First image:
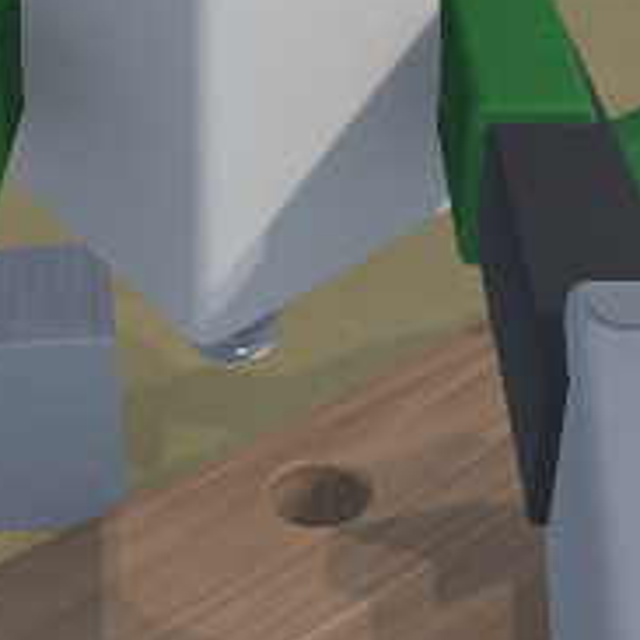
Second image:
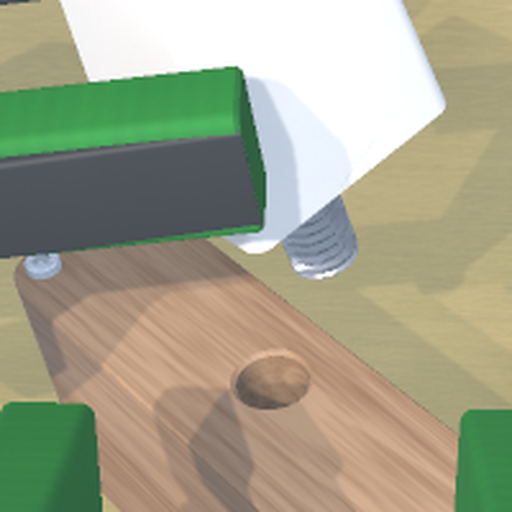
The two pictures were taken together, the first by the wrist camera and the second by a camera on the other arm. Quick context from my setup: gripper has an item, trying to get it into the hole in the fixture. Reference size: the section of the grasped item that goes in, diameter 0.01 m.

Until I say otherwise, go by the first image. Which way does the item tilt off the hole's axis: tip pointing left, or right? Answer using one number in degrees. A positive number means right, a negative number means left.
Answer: 0
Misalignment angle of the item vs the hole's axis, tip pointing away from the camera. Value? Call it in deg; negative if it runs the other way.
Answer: 12
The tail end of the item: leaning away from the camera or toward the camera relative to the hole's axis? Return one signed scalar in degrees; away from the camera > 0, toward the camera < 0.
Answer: -12
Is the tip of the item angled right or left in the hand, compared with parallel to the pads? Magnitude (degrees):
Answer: 0 deg
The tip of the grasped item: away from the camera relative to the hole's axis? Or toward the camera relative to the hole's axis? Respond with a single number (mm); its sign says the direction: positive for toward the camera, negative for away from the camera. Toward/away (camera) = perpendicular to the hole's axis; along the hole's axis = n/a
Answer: -9
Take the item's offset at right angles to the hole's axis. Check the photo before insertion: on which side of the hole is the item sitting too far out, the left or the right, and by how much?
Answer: The left, 9 mm
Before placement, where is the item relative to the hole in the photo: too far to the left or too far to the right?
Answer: It's too far to the left.
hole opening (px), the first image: [317, 491]
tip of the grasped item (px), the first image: [232, 331]
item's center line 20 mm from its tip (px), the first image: [230, 185]
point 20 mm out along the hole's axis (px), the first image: [319, 334]
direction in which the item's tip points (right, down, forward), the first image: [-0.05, 0.79, 0.61]
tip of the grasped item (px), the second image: [325, 255]
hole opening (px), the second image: [272, 378]
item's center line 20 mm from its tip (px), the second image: [278, 137]
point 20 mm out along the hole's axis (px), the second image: [252, 271]
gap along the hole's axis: 14 mm
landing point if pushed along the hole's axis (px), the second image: [334, 331]
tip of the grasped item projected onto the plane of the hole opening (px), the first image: [235, 439]
